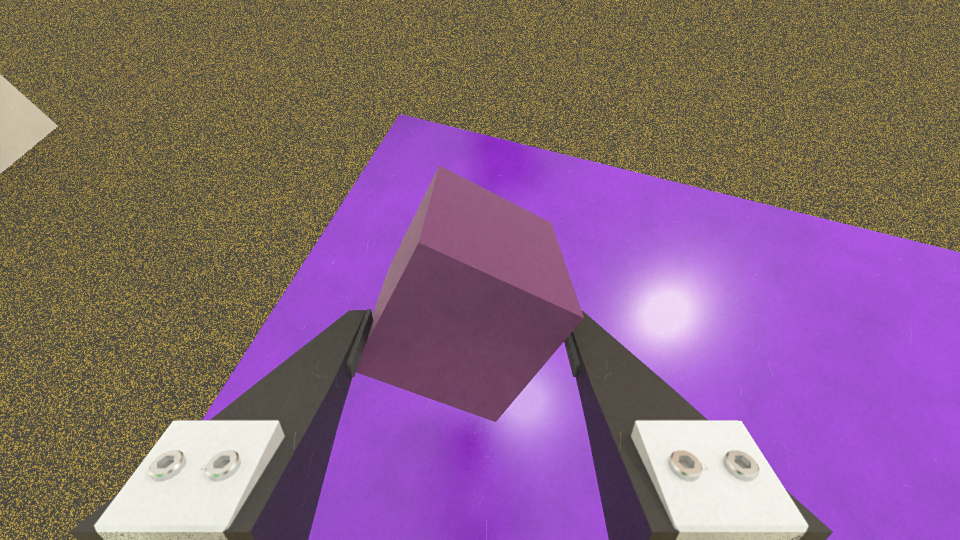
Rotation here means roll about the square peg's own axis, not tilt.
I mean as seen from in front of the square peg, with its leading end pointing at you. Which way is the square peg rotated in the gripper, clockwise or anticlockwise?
Anticlockwise
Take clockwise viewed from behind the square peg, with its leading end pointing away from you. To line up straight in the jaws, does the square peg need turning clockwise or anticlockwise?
Anticlockwise
